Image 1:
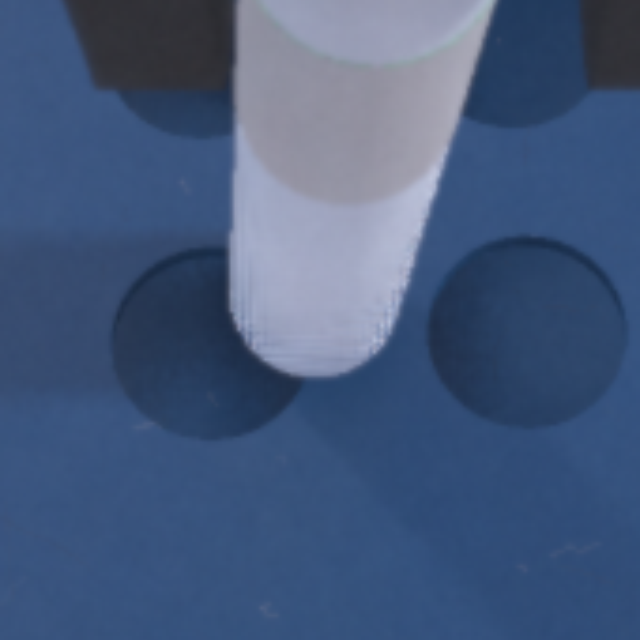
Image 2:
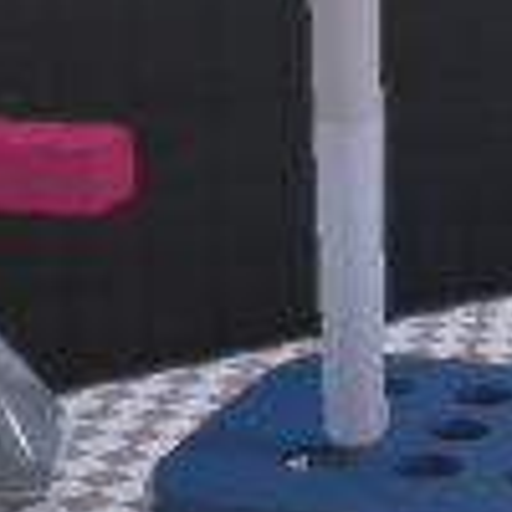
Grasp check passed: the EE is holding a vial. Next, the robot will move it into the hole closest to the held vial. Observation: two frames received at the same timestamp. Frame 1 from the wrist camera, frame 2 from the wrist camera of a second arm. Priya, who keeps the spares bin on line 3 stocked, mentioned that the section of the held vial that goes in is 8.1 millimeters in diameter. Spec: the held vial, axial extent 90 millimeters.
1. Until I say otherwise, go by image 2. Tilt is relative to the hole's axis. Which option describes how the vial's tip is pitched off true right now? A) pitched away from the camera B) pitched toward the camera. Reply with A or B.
A

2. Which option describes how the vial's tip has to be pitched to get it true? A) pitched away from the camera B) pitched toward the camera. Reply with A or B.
B

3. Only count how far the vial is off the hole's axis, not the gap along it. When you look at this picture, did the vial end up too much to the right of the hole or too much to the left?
right

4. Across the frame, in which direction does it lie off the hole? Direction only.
right
